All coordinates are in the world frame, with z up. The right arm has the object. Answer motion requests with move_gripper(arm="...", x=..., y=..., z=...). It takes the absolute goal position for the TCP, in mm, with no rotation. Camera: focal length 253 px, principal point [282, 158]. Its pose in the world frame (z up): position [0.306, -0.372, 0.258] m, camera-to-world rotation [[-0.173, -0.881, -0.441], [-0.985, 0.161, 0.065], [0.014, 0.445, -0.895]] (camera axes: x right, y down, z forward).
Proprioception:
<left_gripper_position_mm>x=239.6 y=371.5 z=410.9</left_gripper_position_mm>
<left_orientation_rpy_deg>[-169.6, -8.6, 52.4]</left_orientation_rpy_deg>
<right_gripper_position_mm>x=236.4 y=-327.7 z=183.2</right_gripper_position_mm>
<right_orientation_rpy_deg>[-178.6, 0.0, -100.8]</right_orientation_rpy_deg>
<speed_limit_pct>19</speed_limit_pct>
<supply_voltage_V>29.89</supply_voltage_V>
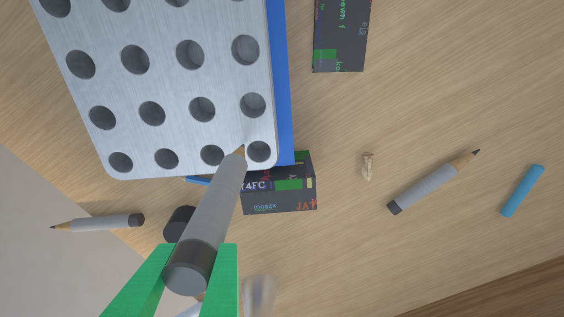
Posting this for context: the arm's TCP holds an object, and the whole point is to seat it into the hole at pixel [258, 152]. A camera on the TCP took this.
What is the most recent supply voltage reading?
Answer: 29.89 V
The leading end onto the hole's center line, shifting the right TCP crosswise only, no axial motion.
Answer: move_gripper(arm="right", x=227.7, y=-337.7, z=183.2)
